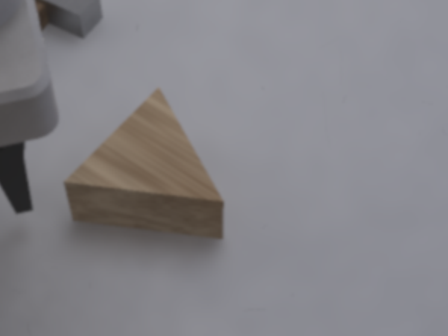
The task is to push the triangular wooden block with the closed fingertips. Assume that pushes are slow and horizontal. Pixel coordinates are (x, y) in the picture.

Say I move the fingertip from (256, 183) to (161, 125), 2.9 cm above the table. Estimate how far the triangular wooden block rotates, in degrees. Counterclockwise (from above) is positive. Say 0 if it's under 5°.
16

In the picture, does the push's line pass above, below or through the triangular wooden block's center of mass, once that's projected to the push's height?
Above it
